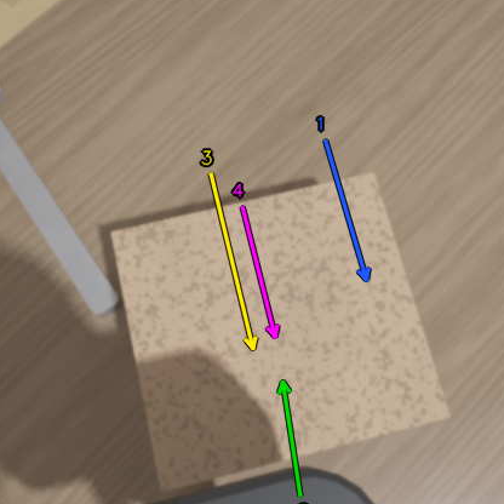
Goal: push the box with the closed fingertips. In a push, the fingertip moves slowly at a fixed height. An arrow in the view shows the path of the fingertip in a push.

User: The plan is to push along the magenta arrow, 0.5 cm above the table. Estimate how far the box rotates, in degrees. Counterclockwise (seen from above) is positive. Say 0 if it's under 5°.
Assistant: 0
